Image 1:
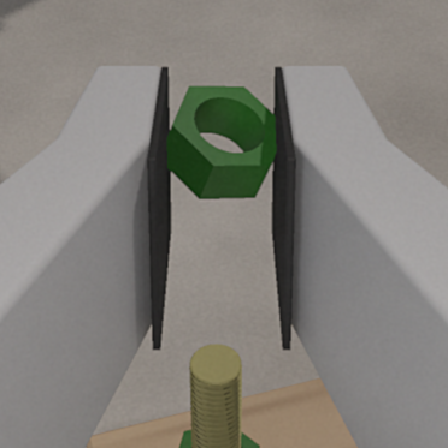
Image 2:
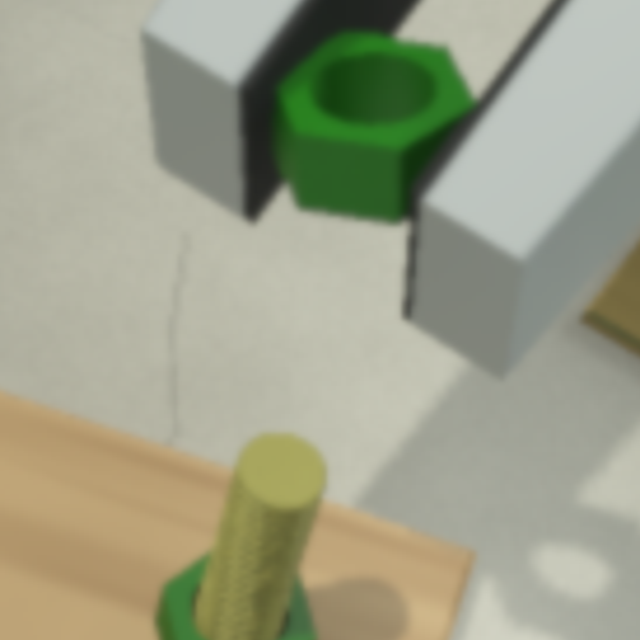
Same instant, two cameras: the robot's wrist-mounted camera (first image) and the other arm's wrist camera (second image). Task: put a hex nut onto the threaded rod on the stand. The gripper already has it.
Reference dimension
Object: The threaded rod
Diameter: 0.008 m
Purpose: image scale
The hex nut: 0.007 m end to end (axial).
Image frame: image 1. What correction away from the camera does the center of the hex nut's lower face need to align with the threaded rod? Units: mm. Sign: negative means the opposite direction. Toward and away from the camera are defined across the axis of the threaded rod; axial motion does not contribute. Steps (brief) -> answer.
Image 1: leading end at (214, 160), threaded rod at (215, 362)
Image 2: leading end at (371, 168), threaded rod at (282, 469)
Let g be the gap along the axis, d the offset away from image 1's camera, and s the offset to the right in image 1
s ≈ 0.0 mm
In image 1 it looks 25.1 mm out along the axis: 0.63 g + 0.77 d = 25.1
In image 2 it looks 22.3 mm out along the axis: 0.56 g - 0.78 d + 0.27 s = 22.3
Solving: g = 39.8 mm, d = 0.0 mm
Answer: 0.0
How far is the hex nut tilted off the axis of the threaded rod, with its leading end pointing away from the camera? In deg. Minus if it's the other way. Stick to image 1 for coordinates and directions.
+8
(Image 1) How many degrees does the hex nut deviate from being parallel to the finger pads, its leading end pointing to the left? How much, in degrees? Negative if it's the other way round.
+16
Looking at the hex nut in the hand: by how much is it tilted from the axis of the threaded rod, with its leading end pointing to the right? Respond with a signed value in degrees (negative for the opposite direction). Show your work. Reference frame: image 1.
Leading end at (214, 160)
10 mm back along its center line: (237, 106)
If it were straight, that would be at (213, 96)
The difference has a component of 23.5 px to the right
At about 8.35 px/mm, that's 23.5 / 8.35 = 2.8 mm
Its rear end leans asin(2.8 / 10) = 16° that way, so its leading end points to the left
Answer: -16
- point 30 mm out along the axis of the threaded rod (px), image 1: (214, 215)
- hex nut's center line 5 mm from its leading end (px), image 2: (372, 110)
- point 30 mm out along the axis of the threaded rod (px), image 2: (347, 250)
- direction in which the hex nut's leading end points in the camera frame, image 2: [0.09, 0.71, 0.69]
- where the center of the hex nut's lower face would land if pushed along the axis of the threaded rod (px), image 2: (282, 468)
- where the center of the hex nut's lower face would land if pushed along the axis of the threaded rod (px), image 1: (215, 362)
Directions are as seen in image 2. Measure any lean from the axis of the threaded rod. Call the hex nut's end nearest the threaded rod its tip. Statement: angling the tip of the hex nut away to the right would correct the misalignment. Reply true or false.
false
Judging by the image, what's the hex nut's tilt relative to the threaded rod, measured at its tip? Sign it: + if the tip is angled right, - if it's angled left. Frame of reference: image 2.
13°
